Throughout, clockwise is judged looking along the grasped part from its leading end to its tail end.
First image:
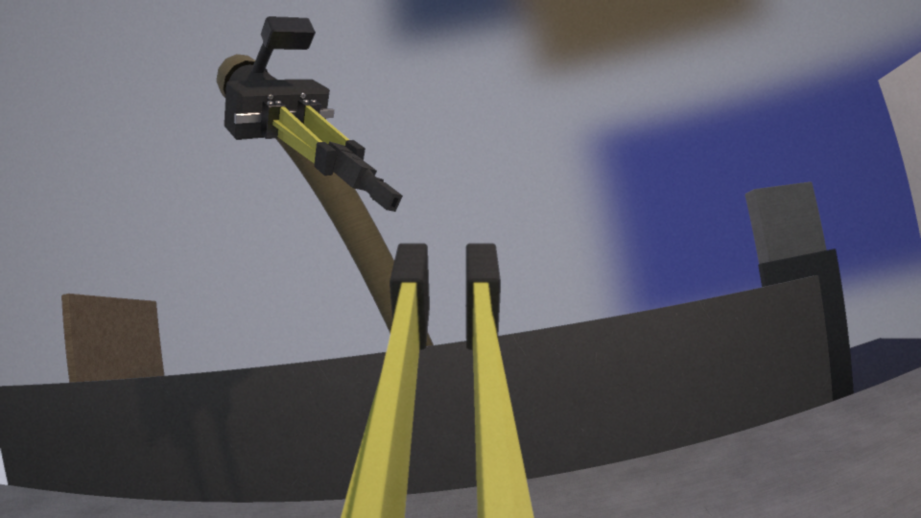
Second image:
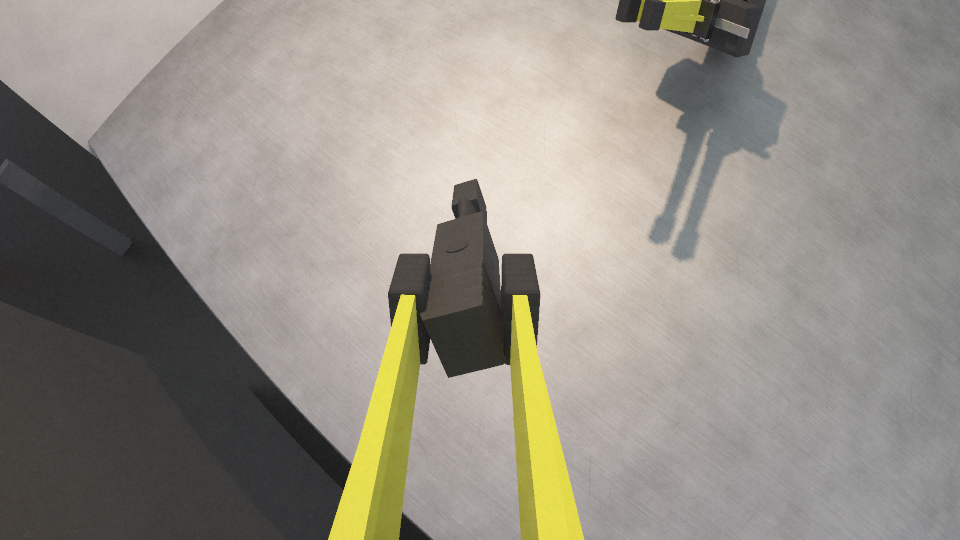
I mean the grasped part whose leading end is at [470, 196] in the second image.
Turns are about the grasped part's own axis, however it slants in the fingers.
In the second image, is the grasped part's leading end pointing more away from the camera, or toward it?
away
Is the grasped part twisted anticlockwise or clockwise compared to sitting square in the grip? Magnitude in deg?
17 degrees clockwise
